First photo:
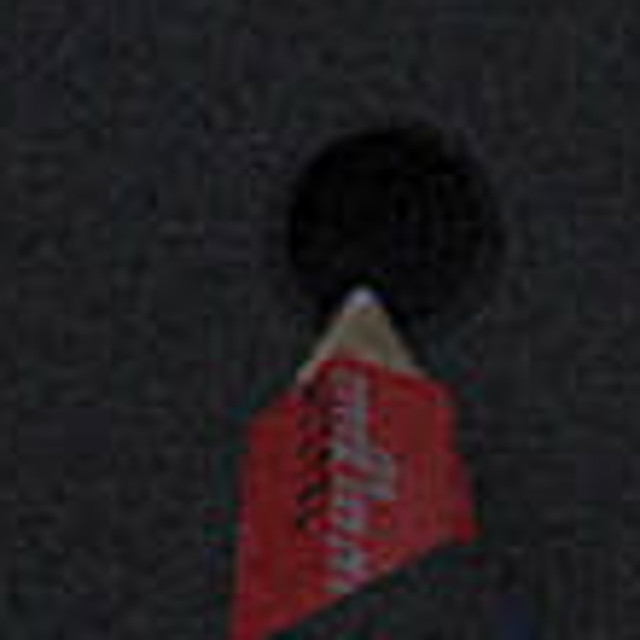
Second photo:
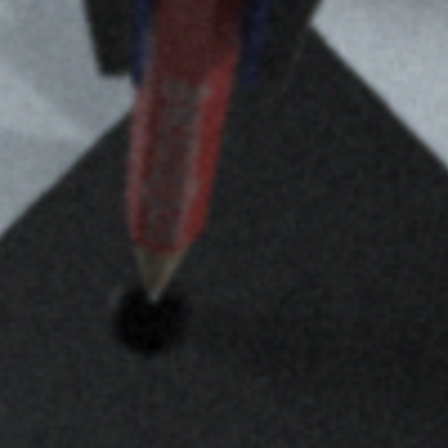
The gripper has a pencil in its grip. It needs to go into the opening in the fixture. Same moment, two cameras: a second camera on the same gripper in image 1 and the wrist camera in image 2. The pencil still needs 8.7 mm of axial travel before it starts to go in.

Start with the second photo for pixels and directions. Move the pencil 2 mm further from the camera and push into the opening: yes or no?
Yes. It's already straight, so go ahead.
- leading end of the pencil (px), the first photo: (362, 299)
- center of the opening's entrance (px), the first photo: (384, 234)
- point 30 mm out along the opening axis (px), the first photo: (400, 421)
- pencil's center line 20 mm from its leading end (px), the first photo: (361, 444)
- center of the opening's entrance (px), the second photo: (149, 315)
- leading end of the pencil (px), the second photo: (152, 297)
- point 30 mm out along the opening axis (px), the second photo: (159, 203)
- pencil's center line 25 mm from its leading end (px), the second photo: (165, 205)
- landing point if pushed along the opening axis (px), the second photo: (150, 325)
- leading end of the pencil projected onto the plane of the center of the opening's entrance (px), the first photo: (359, 250)
